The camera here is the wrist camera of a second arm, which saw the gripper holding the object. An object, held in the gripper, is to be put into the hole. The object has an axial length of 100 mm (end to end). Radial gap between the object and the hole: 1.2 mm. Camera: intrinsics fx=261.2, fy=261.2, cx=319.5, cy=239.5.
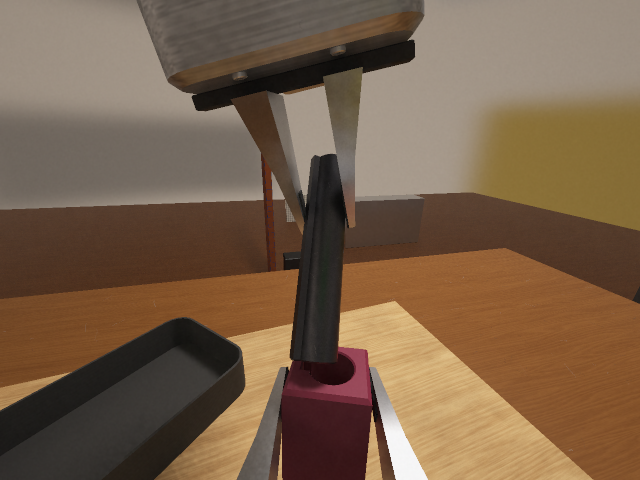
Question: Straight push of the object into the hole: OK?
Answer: Not yet. Tilt the object's rear end 33° closer to the camera, pivoting on its tip. Twist it 31° clockwise, as seen from its rear end. Move the object 6.6 mm right and 3.0 mm farther from the camera. Then push it straight in.
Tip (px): (316, 361)
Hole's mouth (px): (331, 366)
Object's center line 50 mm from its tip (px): (325, 249)
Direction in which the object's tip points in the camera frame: [-0.08, 0.95, -0.31]
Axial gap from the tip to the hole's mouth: 4.6 mm
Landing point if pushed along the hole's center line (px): (316, 370)
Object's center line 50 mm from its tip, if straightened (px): (320, 249)
